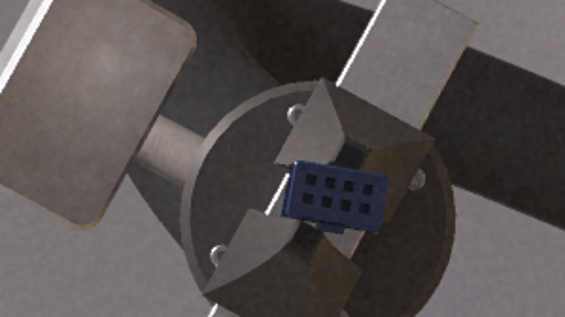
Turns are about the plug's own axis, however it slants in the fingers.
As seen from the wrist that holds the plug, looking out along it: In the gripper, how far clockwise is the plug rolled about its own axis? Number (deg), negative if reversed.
19
